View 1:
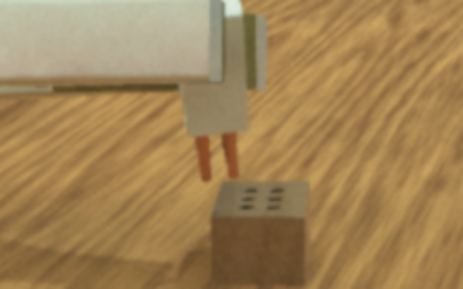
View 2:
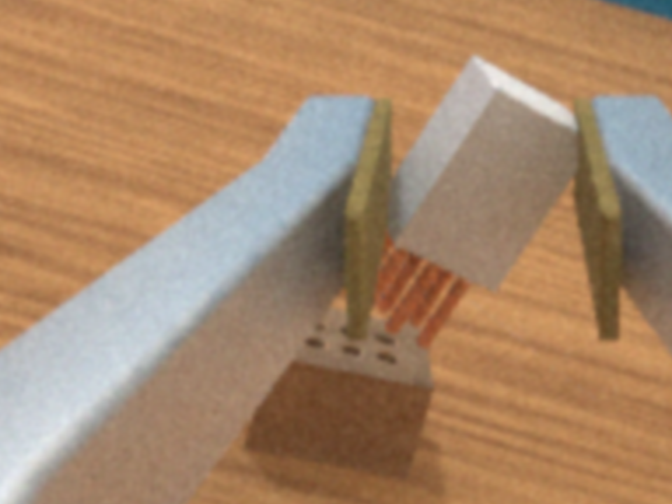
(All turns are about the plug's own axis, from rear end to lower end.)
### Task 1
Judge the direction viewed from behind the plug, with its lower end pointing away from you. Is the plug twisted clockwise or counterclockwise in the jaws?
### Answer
Counterclockwise

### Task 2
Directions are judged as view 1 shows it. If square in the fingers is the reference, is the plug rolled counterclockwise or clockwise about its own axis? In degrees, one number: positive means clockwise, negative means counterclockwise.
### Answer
-20

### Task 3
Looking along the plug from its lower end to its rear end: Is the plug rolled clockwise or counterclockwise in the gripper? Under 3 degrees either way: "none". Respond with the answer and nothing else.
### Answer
Clockwise
